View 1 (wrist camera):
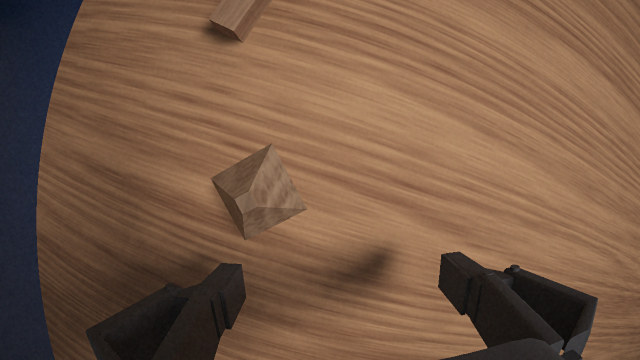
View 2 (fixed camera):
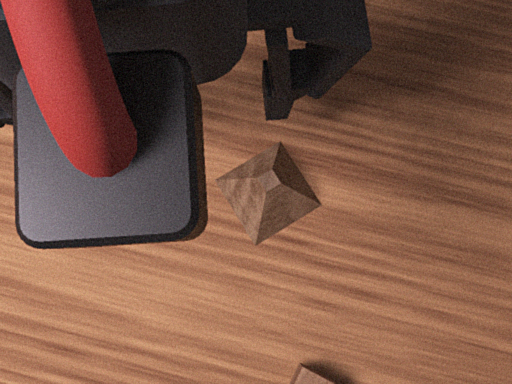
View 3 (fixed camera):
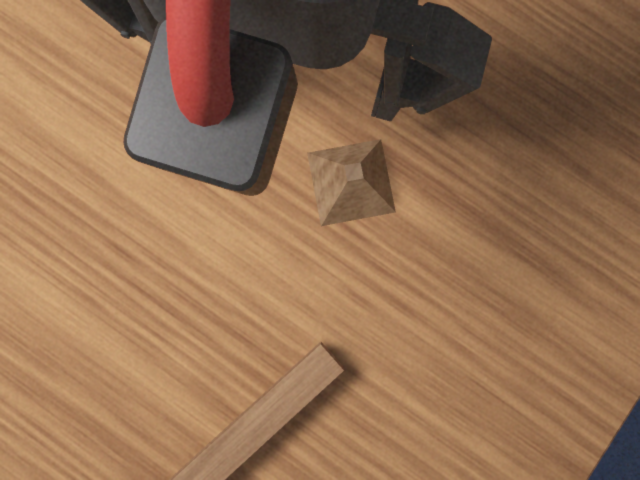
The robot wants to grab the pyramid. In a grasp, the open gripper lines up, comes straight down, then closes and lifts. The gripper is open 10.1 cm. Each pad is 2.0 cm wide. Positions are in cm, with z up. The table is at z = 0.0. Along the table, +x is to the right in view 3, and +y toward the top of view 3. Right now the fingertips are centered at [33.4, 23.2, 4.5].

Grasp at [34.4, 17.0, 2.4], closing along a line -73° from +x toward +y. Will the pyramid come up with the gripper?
No
